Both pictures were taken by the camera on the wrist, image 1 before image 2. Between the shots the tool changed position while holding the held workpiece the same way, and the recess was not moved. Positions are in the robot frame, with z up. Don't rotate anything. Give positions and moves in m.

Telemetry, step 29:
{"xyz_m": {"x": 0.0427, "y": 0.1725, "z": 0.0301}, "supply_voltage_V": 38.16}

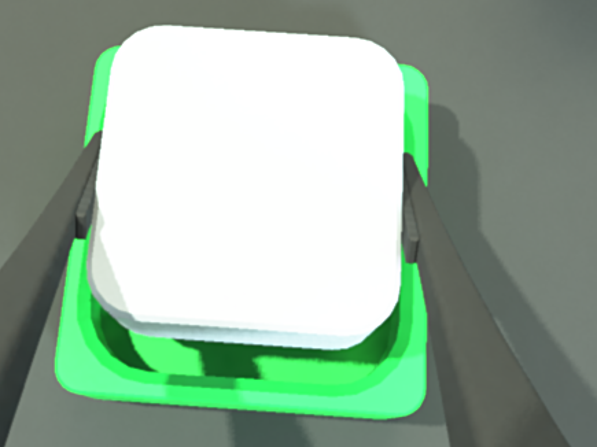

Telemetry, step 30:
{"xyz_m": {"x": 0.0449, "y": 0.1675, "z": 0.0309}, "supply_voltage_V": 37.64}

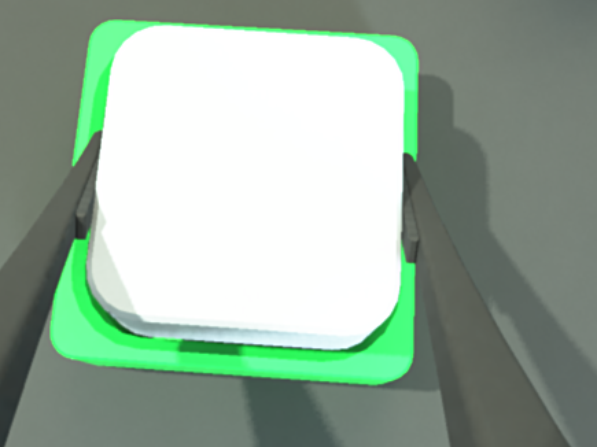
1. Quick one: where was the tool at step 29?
{"x": 0.0427, "y": 0.1725, "z": 0.0301}
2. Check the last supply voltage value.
37.64 V
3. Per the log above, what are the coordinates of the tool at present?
{"x": 0.0449, "y": 0.1675, "z": 0.0309}
